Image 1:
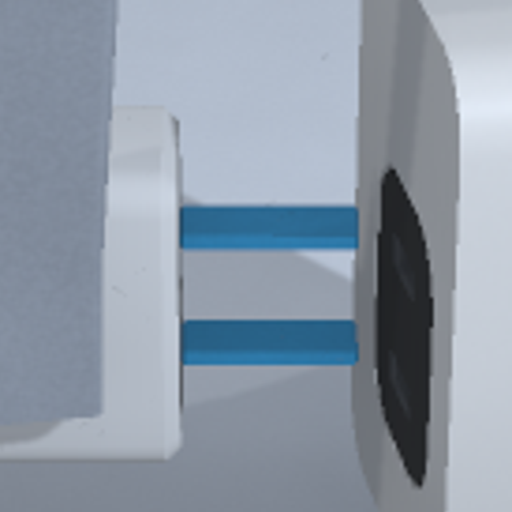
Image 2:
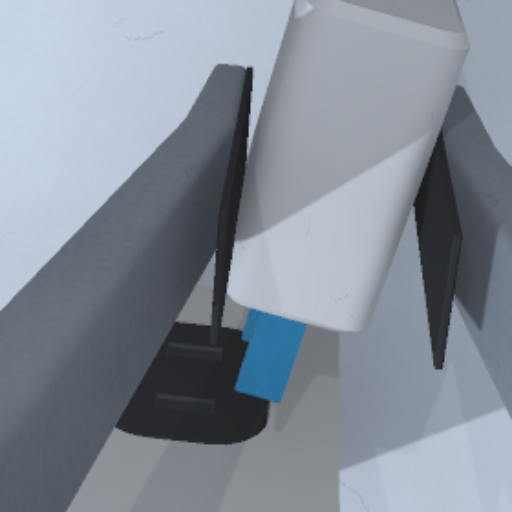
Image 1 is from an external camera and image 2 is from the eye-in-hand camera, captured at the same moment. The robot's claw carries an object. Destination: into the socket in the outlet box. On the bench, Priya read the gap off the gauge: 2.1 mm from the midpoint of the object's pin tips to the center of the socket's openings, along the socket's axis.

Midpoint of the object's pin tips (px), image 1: (358, 286)
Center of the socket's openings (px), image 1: (402, 327)
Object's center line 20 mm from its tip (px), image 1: (151, 285)
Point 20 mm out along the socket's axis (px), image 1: (195, 345)
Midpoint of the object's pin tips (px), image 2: (259, 369)
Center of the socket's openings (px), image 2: (189, 376)
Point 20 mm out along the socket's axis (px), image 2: (197, 250)
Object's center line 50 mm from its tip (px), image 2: (368, 42)
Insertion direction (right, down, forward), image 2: [-0.06, 0.93, 0.36]
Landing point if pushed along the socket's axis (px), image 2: (258, 382)
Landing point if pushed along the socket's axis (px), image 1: (379, 284)
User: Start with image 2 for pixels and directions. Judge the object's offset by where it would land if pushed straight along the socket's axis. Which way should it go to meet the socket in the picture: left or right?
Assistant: Left
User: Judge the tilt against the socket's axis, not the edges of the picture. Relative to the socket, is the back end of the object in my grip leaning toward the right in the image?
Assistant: Yes
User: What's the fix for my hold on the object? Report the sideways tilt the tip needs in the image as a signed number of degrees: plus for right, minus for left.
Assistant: 11.4°
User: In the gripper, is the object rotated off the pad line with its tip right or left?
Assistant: Left
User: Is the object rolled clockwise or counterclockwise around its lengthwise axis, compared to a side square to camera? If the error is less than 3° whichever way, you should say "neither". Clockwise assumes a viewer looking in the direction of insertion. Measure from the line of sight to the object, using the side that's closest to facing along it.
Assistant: Counterclockwise
